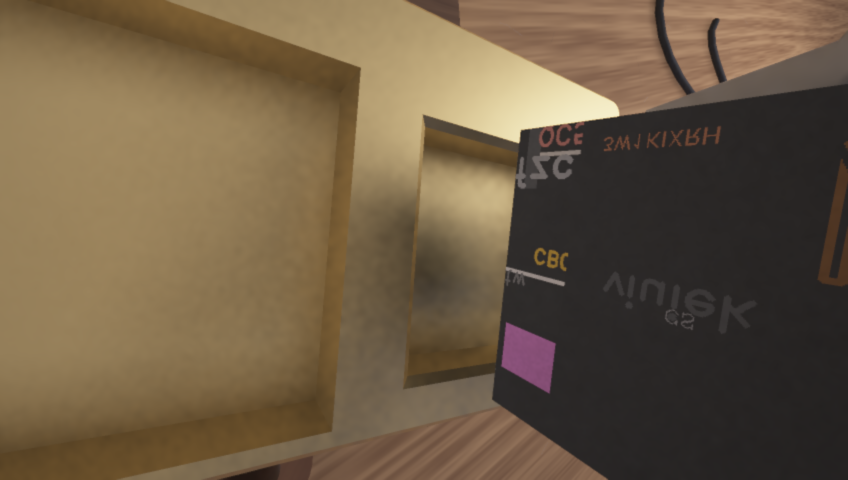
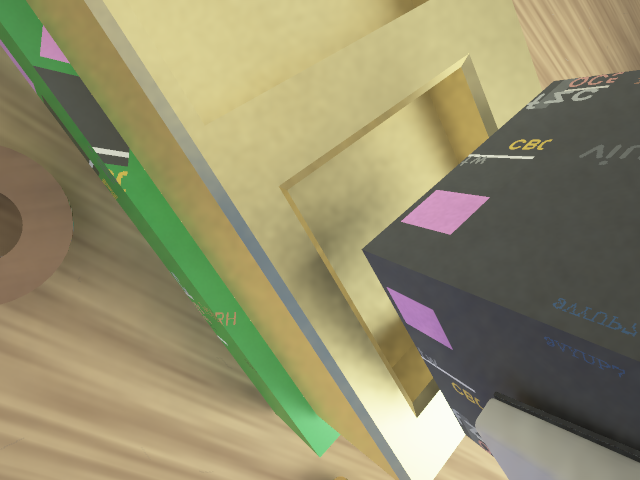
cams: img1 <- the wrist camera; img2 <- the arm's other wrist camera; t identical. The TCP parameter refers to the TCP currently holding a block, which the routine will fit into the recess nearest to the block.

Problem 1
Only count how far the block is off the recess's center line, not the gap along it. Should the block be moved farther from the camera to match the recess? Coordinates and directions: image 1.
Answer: No

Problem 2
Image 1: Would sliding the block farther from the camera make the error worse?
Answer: Yes

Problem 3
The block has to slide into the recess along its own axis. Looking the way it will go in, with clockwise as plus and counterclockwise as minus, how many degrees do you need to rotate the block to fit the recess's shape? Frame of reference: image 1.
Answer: +4°

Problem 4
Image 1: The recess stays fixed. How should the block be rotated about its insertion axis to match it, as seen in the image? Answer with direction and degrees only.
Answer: clockwise 4 degrees

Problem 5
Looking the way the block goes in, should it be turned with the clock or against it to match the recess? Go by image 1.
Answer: With it

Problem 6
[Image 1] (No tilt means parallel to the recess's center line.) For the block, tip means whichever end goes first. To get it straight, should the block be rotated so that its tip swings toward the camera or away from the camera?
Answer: Away from the camera

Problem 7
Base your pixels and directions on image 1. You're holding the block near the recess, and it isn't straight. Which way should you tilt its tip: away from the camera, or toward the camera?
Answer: away

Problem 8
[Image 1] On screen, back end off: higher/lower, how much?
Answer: Lower, 6°
